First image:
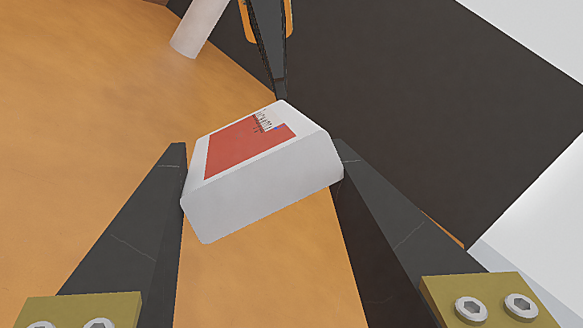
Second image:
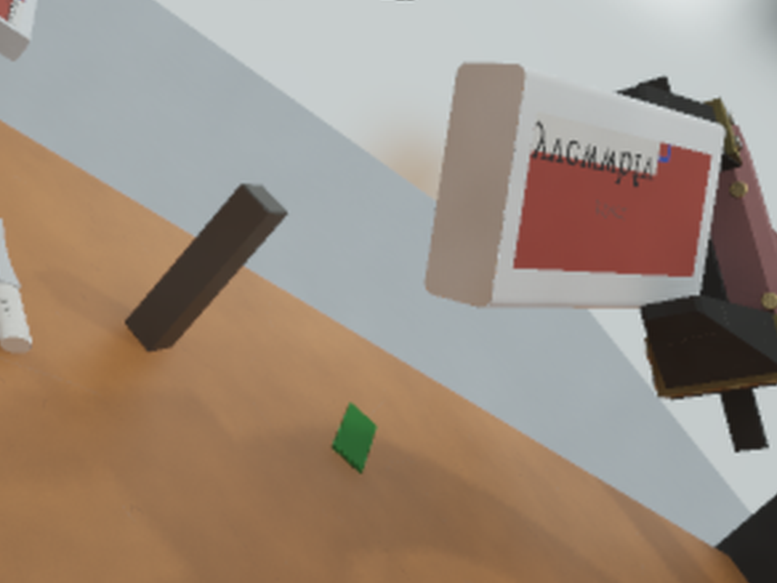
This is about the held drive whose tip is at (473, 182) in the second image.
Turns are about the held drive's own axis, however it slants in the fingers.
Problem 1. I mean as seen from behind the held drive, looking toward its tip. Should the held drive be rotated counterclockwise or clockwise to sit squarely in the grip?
clockwise

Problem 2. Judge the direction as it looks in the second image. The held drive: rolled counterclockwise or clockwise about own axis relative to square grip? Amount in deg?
clockwise, 25°

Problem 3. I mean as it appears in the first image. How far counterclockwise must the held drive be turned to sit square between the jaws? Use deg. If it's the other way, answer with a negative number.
-25

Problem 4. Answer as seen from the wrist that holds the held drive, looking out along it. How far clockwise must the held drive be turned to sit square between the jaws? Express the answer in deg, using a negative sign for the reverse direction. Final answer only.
25

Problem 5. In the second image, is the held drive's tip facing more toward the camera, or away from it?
toward
